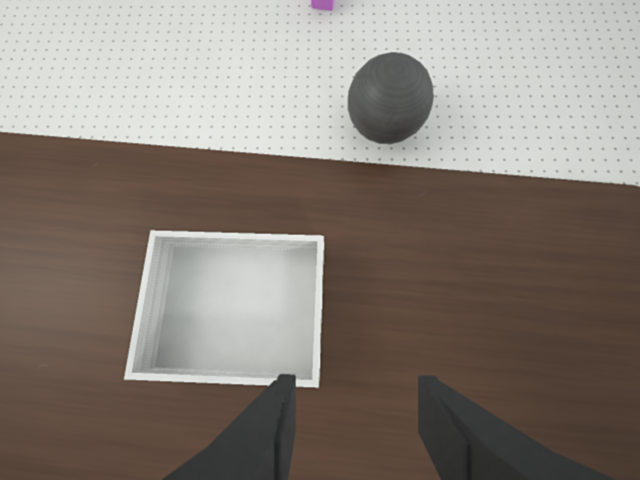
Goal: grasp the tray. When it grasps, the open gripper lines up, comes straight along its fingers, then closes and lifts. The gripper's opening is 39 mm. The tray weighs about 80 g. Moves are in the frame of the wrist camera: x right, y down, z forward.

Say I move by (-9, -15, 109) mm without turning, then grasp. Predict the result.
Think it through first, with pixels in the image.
Open fingertips: (293, 297) and (353, 297)
Their height above the table: 39 mm
Way in: clear.
Between the pads: nothing. They close 4 mm short of it.
Answer: The fingers miss it, and close on air.
